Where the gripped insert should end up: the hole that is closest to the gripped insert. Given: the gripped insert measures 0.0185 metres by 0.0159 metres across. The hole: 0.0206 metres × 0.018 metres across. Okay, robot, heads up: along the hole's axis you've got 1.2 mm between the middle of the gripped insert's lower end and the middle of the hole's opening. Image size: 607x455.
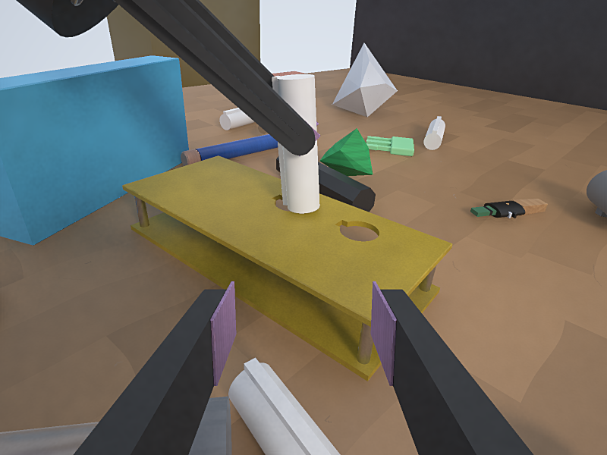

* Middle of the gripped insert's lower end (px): [303, 206]
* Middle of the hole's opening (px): [292, 203]
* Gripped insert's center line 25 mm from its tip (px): [300, 157]
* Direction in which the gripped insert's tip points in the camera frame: [0.06, 0.88, 0.47]
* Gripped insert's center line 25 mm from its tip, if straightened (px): [306, 158]
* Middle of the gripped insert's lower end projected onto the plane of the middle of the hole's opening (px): [303, 208]
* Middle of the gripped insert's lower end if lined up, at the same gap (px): [292, 201]
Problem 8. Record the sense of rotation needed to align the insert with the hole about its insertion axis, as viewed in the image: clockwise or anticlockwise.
clockwise
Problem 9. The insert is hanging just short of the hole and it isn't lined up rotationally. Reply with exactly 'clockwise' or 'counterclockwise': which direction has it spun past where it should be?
counterclockwise
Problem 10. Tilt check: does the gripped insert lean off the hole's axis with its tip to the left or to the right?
Right
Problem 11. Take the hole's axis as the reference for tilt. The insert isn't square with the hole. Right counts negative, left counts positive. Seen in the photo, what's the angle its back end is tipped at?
6°
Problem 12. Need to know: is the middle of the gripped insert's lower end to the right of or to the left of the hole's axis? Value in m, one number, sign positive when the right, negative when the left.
+0.0057
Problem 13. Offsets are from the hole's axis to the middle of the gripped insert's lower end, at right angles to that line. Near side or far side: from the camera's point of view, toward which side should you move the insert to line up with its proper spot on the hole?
Far side
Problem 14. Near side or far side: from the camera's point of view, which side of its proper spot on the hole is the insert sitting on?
Near side
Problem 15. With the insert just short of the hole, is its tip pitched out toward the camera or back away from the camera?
Out toward the camera
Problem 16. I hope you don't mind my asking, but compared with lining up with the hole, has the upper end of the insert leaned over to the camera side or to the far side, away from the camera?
Far side
